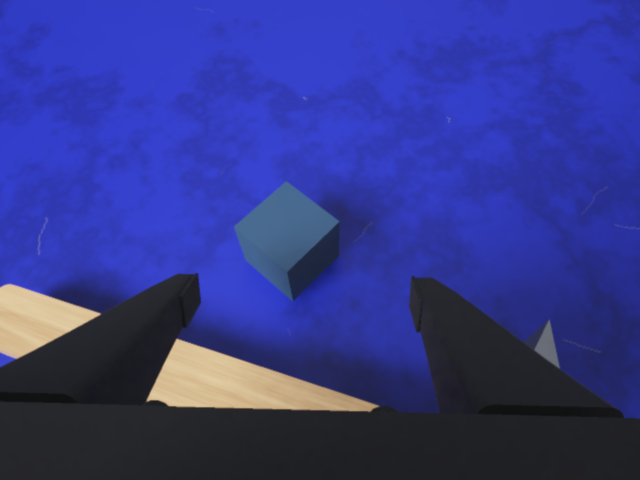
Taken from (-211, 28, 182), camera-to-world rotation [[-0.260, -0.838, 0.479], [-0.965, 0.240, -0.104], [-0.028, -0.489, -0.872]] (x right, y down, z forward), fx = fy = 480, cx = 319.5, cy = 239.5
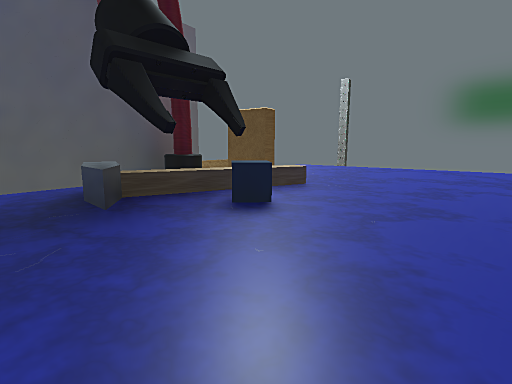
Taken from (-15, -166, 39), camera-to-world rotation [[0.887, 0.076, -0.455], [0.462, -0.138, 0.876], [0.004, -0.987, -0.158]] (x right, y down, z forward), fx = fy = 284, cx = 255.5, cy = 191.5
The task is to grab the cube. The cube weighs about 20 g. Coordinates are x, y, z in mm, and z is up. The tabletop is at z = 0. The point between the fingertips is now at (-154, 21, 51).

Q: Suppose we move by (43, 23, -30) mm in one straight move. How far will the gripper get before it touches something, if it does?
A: About 47 mm
